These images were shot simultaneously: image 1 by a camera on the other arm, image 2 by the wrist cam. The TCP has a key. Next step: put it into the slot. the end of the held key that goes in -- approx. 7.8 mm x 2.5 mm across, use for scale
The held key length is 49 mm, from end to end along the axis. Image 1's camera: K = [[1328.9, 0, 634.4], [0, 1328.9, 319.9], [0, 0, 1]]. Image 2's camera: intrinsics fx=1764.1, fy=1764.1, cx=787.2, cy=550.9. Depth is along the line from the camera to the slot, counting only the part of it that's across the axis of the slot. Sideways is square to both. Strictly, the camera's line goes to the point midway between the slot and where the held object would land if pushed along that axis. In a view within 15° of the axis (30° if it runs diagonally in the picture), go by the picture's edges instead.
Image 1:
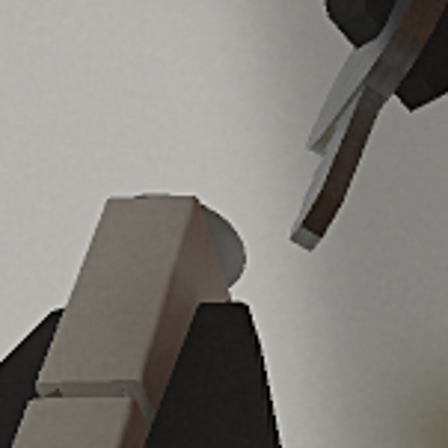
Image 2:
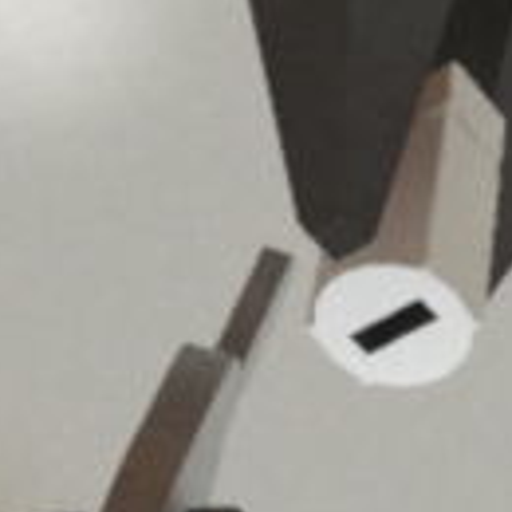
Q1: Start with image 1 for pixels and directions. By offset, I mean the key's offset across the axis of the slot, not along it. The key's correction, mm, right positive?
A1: -11.8 mm

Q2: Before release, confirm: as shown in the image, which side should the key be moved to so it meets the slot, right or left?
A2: Left

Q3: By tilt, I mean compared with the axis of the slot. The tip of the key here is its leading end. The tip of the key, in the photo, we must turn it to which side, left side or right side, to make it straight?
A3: right
